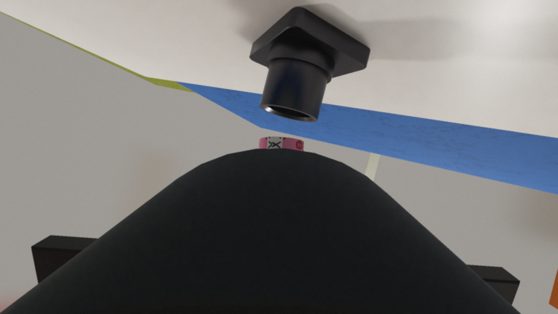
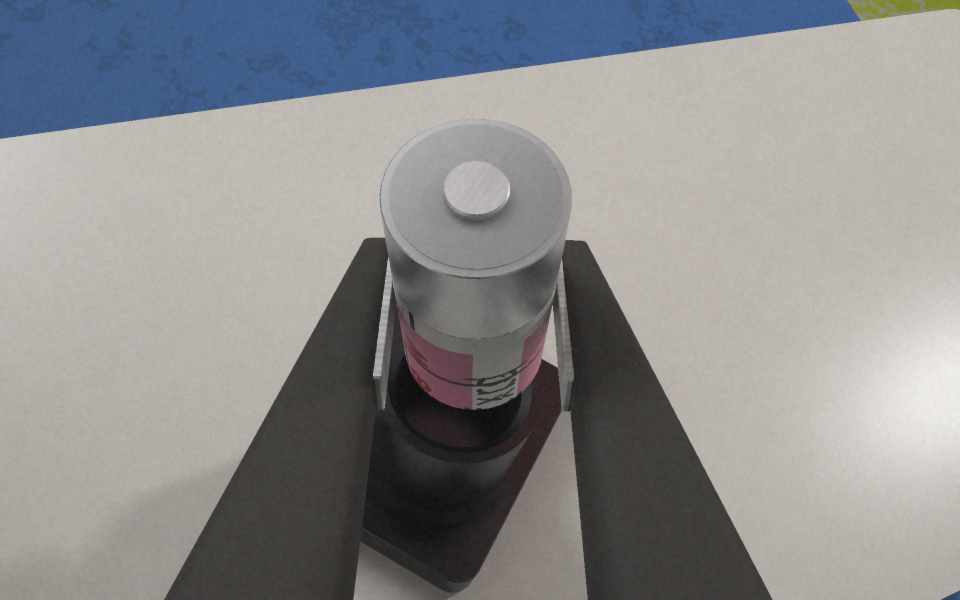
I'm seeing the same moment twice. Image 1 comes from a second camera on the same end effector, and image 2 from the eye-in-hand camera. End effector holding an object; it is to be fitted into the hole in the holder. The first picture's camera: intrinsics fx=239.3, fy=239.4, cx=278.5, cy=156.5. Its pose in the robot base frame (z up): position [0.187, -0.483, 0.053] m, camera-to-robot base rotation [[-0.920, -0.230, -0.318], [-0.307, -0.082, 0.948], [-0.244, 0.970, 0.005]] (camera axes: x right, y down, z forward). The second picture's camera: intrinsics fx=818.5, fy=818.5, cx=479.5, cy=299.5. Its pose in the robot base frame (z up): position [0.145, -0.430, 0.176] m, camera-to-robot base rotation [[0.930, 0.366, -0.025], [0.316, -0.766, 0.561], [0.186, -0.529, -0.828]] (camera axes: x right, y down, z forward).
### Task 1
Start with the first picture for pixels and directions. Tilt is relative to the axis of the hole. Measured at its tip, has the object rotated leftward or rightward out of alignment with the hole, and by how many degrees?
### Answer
Leftward, 10°

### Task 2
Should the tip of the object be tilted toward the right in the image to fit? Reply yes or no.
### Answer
yes

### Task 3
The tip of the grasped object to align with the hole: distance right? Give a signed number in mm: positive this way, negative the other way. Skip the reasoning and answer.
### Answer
-0.1

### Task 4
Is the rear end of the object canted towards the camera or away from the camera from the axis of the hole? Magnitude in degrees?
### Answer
6° towards

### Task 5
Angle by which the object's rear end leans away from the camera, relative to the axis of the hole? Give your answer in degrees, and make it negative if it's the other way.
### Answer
-6
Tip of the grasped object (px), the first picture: [281, 140]
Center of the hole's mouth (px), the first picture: [288, 113]
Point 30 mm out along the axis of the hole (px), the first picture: [275, 163]
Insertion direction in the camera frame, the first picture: [0.24, -0.97, -0.01]
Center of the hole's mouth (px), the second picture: [460, 382]
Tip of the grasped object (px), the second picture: [474, 344]
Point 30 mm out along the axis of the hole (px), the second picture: [489, 306]
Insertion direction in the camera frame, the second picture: [-0.19, 0.53, 0.83]
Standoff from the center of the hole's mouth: 15.9 mm
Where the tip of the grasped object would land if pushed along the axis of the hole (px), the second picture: [460, 382]
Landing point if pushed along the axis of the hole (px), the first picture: [288, 114]

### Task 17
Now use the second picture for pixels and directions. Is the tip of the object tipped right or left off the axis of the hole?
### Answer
Right

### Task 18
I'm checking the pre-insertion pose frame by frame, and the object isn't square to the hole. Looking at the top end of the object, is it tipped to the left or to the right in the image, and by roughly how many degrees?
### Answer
To the left, about 8°

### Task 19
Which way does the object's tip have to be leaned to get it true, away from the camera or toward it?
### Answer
Toward

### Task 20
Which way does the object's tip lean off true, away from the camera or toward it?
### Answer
Away
